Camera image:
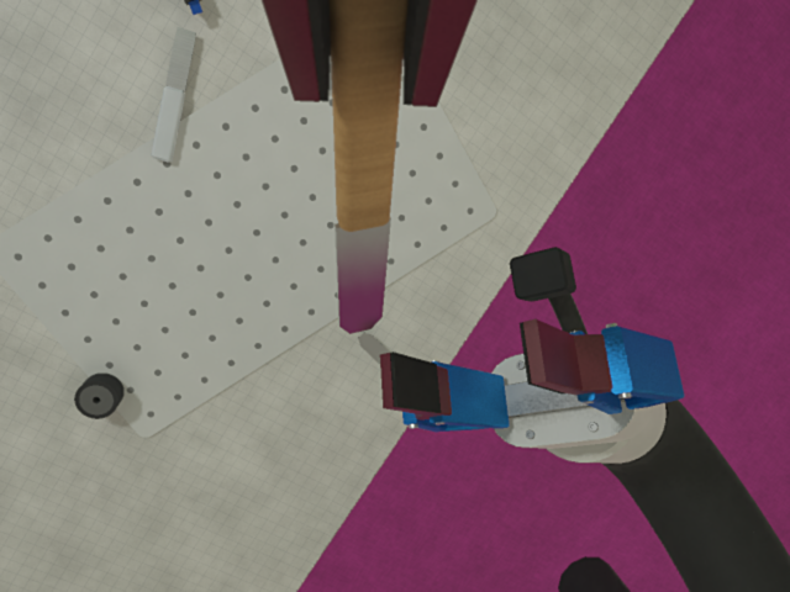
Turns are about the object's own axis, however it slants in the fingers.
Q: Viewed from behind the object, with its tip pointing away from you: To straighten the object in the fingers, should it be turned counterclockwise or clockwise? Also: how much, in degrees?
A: Clockwise, 16°
